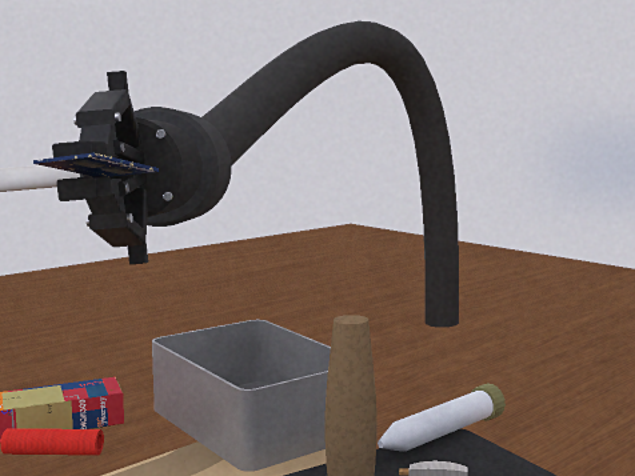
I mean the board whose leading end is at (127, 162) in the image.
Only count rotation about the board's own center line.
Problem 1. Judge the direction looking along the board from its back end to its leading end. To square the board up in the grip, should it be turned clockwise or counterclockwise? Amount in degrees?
Clockwise, 15°

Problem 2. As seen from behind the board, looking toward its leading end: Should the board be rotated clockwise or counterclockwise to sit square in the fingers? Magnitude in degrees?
Clockwise, 15°
